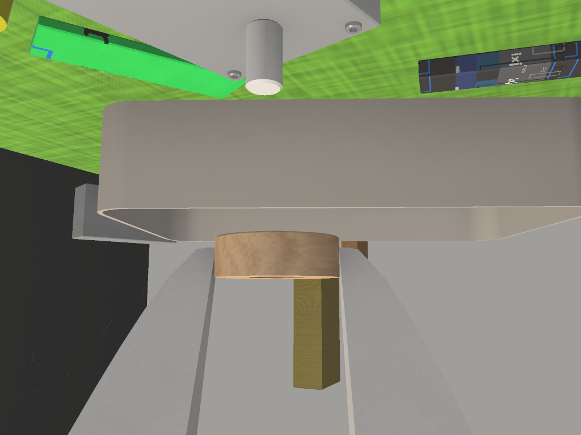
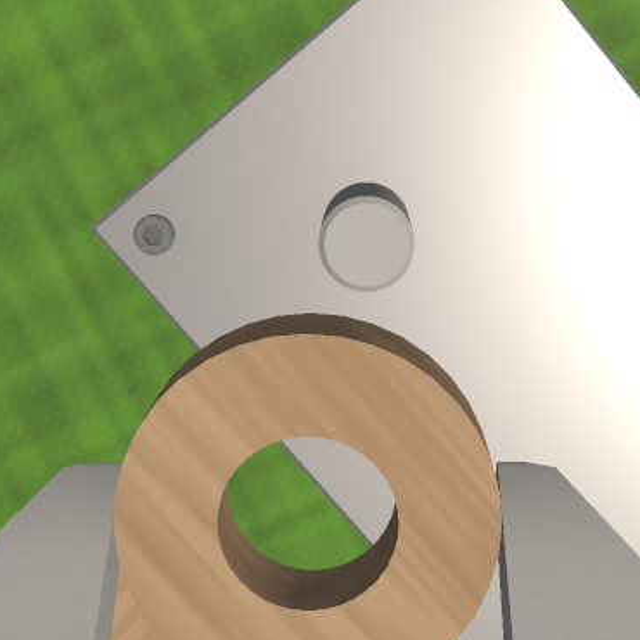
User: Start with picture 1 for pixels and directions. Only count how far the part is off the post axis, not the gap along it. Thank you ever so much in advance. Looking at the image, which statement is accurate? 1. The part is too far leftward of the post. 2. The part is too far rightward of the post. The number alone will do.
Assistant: 2

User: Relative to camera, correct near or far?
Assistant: Far
